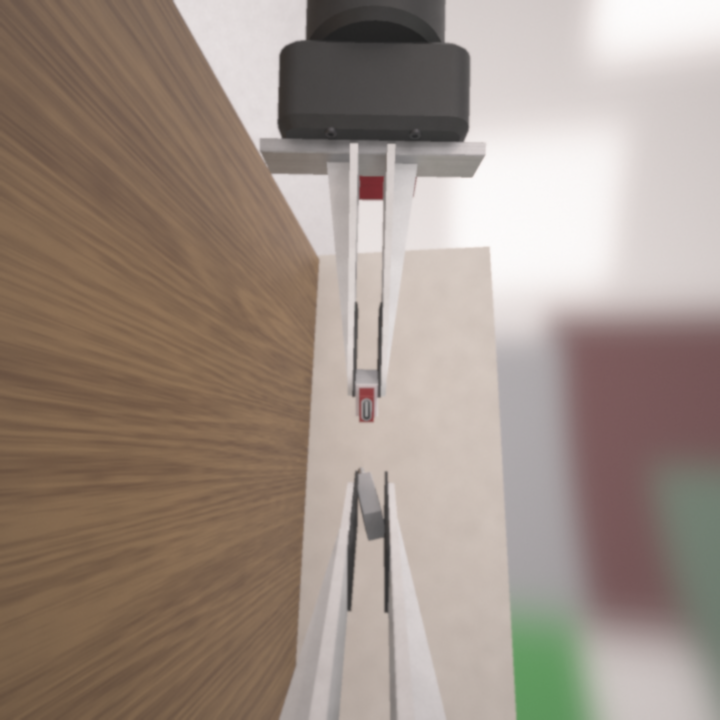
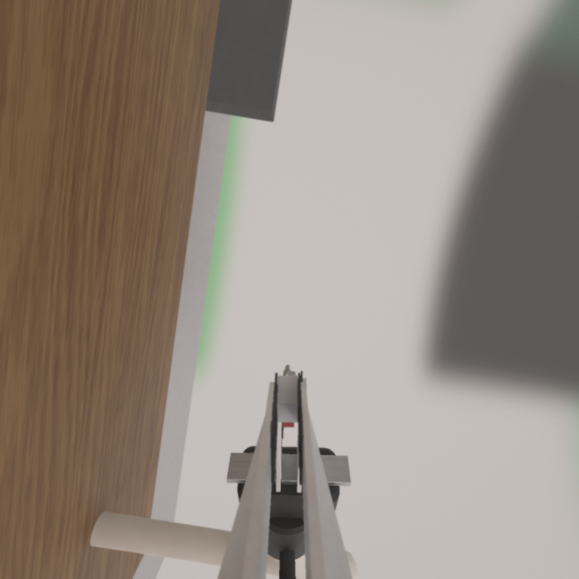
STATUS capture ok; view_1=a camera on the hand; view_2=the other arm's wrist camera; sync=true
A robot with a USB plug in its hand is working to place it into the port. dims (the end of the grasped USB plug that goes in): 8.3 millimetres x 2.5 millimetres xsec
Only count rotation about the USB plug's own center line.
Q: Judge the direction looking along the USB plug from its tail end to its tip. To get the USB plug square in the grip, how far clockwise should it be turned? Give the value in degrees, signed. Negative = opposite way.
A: 9

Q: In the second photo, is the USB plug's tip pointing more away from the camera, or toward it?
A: toward

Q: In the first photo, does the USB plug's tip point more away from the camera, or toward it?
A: away
